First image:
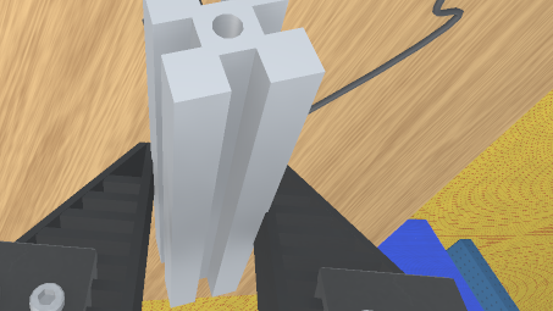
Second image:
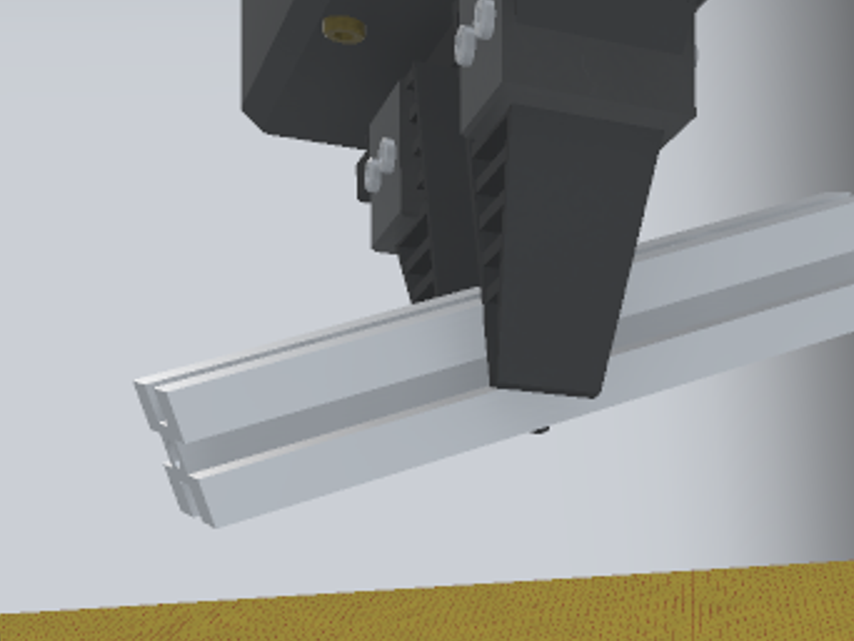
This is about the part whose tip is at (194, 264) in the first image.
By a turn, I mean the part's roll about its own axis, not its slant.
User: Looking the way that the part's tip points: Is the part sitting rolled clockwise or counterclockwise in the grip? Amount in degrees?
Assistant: 17.5° counterclockwise
